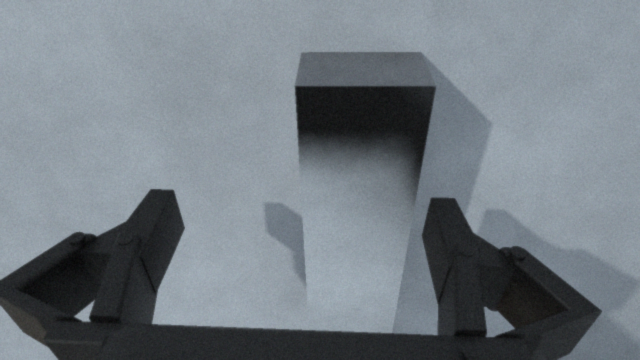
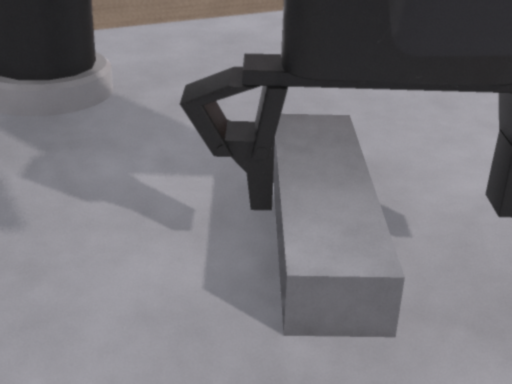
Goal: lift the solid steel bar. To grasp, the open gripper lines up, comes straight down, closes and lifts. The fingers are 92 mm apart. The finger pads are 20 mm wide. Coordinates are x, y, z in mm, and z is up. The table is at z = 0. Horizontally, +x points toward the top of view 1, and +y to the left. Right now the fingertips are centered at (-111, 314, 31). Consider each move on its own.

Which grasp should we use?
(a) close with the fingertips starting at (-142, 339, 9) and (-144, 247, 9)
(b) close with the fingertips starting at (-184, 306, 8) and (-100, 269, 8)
(a)
